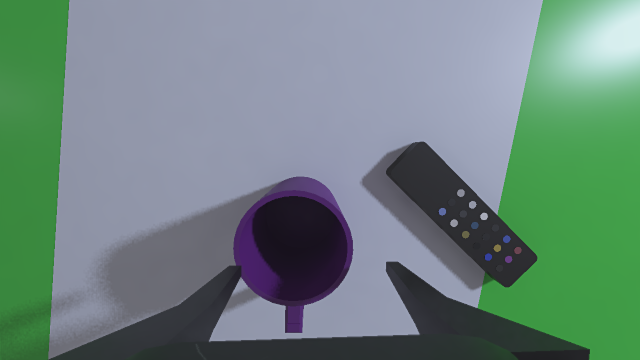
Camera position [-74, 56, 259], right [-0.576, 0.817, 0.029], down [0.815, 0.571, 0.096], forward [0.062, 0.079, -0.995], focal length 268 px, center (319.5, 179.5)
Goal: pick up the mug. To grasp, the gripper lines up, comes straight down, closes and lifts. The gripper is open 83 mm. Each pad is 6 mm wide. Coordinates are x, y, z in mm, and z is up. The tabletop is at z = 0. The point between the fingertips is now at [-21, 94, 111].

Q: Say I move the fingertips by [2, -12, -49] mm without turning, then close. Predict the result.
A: It's held firmly, and lifts cleanly.

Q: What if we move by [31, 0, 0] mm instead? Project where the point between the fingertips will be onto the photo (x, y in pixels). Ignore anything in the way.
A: [283, 310]

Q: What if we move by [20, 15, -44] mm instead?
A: [314, 274]

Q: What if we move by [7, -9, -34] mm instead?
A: [297, 248]
